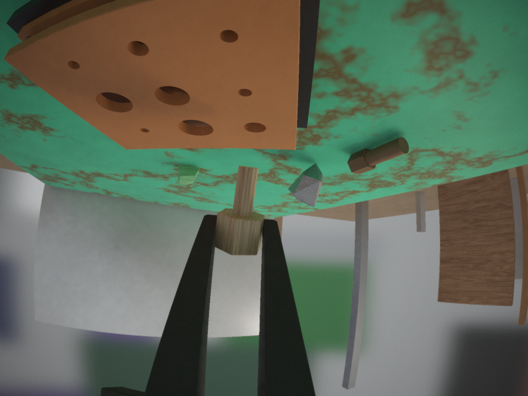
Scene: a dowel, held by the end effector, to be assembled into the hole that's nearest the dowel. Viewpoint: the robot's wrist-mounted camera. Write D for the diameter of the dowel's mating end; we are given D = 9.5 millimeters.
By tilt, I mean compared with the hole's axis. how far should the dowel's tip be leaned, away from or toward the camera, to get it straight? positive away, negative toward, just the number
+20°
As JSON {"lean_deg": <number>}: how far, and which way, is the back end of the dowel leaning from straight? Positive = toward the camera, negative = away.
{"lean_deg": -20}
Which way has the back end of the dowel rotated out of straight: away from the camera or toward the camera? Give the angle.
Away from the camera, 20°
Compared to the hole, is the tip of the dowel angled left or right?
Right.
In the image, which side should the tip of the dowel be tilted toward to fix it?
Left
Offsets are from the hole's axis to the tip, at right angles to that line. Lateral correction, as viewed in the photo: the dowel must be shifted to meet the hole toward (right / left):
Right
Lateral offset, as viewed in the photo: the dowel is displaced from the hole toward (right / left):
Left
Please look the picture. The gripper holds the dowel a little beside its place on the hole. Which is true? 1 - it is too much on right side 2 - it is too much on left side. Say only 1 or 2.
2
